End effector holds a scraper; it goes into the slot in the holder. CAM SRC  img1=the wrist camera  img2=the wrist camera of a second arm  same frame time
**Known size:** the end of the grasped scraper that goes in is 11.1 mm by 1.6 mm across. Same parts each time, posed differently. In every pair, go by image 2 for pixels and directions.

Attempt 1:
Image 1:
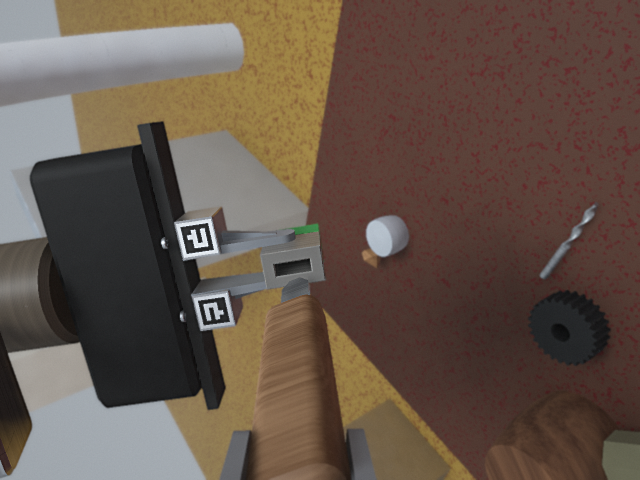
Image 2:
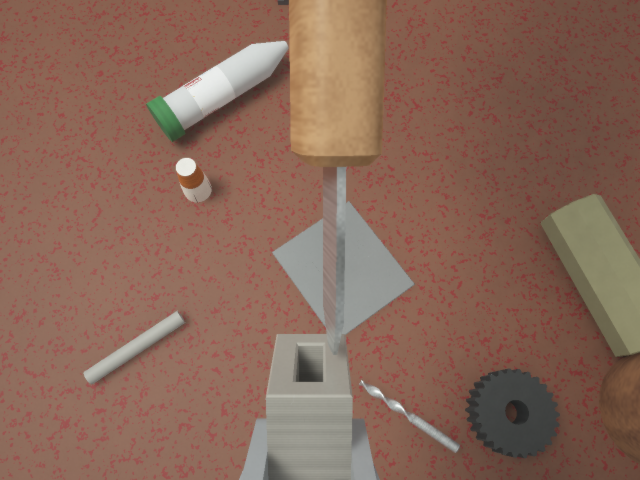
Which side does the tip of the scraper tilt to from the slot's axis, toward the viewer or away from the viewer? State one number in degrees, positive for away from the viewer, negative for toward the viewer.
-1.6
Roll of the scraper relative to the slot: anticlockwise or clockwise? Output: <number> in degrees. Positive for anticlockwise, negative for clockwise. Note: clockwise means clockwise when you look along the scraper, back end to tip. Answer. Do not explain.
+12.0
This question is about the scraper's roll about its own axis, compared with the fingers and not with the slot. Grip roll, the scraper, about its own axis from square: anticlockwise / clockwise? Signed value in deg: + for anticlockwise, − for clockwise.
+21.0
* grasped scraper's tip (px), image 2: (332, 349)
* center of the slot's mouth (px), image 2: (310, 360)

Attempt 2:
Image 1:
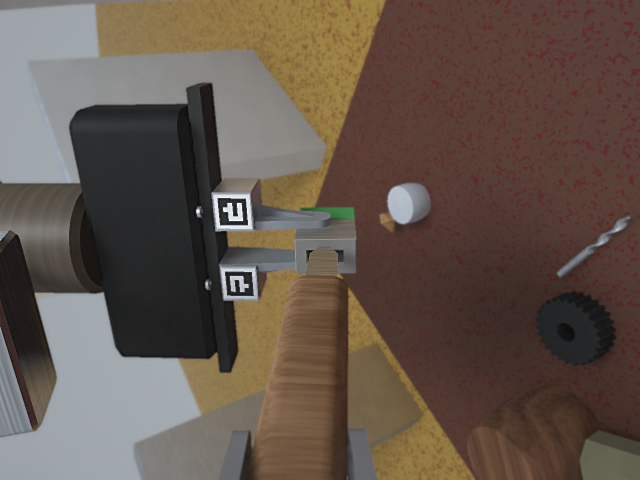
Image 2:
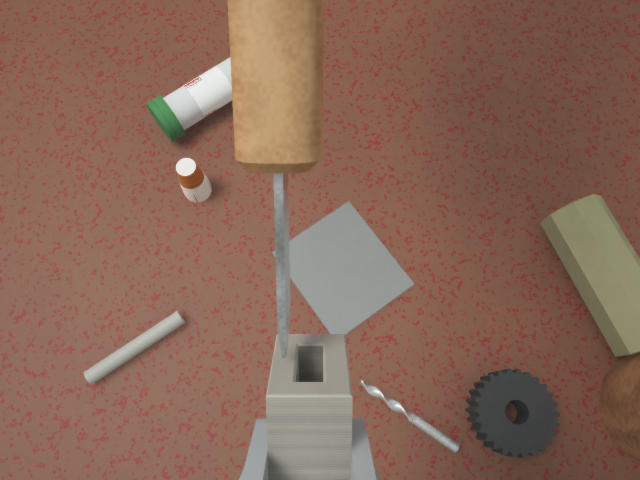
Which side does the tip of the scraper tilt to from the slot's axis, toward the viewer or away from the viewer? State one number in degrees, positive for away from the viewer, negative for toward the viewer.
+1.5
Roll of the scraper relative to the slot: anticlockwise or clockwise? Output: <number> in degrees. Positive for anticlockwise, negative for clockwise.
-1.2
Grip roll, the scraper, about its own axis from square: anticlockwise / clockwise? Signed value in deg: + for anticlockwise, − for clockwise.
+0.2
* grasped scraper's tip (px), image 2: (285, 352)
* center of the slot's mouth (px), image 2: (310, 360)

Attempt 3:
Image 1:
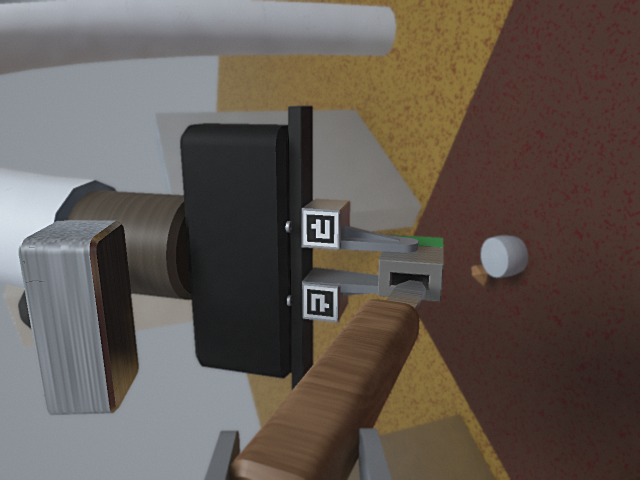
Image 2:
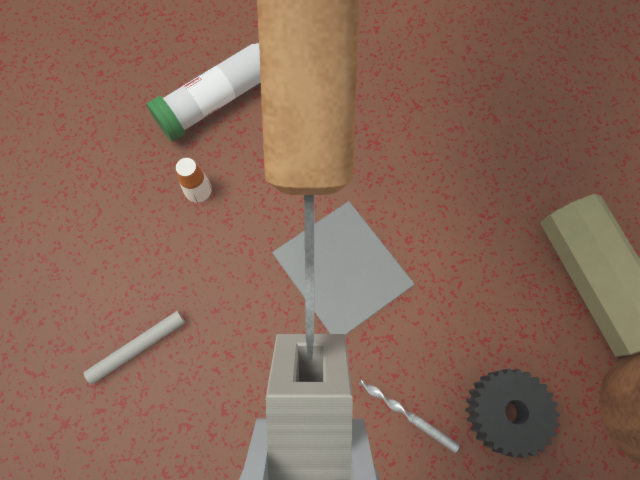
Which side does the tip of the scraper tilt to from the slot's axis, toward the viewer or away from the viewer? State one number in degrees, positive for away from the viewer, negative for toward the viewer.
+9.6
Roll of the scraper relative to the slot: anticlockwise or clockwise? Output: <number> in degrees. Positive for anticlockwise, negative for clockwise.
0.0
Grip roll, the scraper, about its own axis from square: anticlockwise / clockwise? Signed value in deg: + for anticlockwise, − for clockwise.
0.0
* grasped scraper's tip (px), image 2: (310, 352)
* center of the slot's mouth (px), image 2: (310, 360)

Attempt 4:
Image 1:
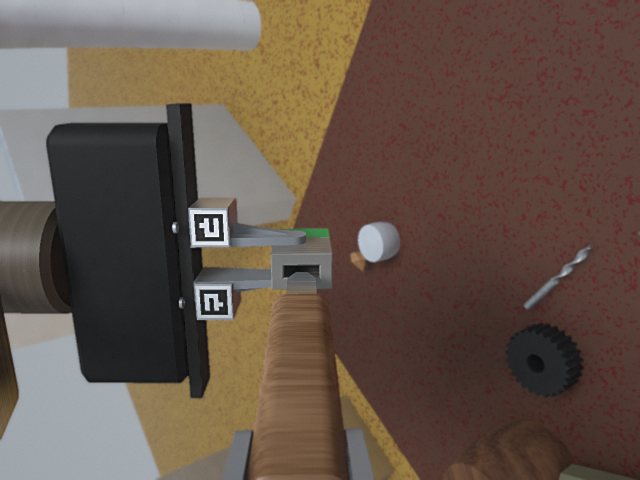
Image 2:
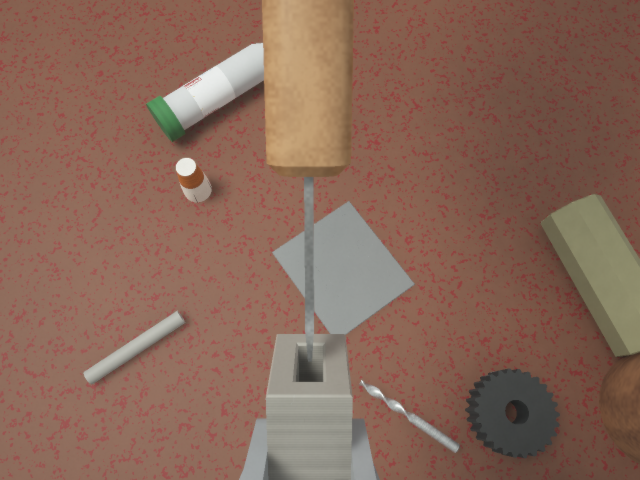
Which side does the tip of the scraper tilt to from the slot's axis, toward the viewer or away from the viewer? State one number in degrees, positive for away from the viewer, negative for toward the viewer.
0.0
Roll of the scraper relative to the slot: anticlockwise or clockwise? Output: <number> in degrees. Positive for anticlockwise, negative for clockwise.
0.0
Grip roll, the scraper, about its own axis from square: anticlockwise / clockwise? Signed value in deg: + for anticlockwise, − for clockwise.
0.0
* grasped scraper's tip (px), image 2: (310, 356)
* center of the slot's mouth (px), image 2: (310, 360)

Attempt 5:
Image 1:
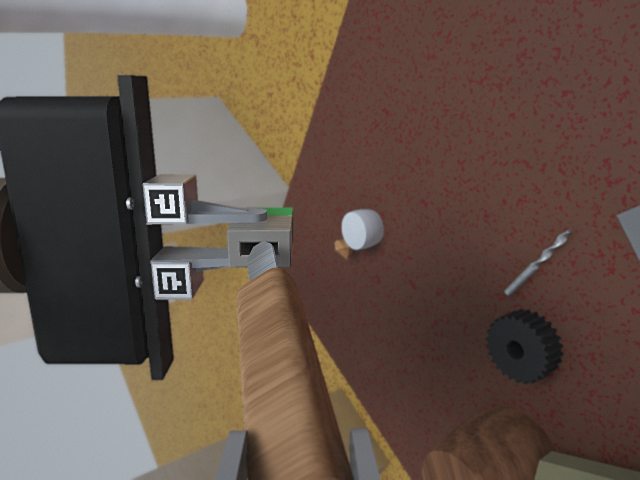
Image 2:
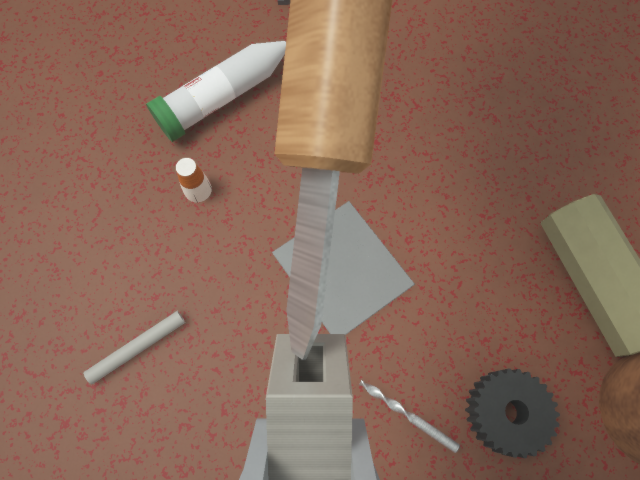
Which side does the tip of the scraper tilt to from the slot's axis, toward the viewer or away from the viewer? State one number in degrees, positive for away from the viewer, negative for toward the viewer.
-8.6
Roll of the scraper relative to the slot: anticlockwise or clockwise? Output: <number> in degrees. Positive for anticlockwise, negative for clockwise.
+31.4
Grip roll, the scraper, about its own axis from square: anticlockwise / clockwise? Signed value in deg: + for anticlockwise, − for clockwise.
+30.9
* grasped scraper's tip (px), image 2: (298, 355)
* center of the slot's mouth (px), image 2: (310, 360)

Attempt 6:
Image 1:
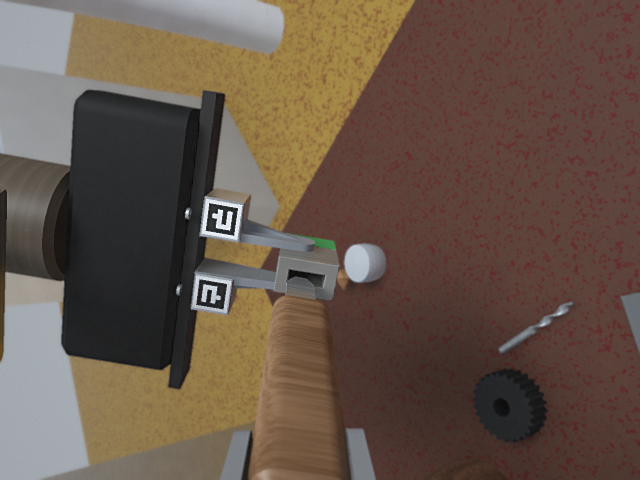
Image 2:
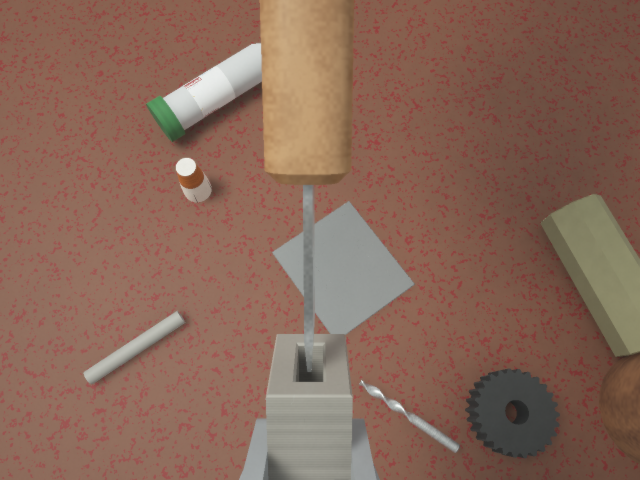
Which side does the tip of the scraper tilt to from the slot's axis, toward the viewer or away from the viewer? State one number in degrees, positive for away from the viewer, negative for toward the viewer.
0.0
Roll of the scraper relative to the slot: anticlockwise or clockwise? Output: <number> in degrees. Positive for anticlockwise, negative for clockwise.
-1.4
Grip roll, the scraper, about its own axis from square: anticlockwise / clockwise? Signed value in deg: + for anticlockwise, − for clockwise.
-11.7
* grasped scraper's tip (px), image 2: (309, 366)
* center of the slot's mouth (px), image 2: (310, 360)
